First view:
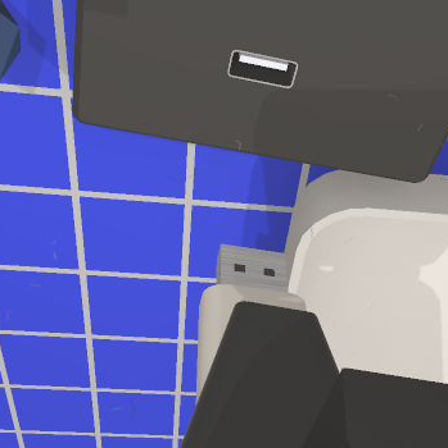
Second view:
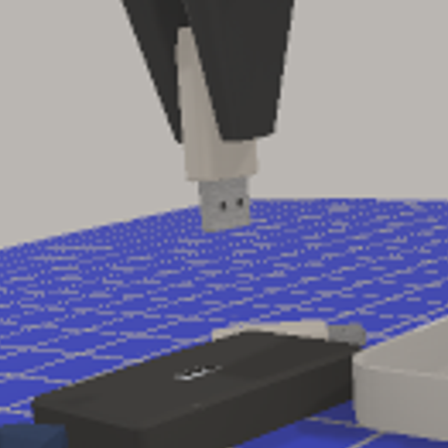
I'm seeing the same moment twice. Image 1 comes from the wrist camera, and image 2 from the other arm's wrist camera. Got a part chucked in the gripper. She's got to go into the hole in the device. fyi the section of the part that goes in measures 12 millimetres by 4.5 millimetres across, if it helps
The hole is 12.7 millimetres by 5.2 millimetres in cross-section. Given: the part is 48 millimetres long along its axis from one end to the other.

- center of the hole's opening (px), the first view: (262, 69)
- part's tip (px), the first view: (251, 256)
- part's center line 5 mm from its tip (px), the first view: (251, 276)
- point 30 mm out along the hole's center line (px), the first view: (267, 163)
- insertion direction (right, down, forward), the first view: [-0.04, -0.78, 0.63]
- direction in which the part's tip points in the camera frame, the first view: [-0.04, -0.78, 0.63]
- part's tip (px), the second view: (226, 228)
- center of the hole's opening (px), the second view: (195, 372)
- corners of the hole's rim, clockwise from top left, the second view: (170, 377), (207, 365), (221, 367), (184, 380)
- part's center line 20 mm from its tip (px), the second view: (220, 144)
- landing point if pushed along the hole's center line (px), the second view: (239, 379)
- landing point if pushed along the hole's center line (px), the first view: (247, 134)
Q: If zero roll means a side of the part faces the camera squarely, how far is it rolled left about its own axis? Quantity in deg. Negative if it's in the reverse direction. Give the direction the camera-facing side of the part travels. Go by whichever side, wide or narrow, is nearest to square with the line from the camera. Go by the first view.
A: -14
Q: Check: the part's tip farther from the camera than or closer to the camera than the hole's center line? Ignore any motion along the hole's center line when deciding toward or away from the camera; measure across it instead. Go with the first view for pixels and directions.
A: farther
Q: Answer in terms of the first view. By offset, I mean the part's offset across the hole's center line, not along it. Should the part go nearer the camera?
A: Yes
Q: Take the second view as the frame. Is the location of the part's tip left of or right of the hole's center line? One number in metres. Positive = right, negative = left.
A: 0.0106
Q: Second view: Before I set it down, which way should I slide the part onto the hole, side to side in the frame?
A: Left
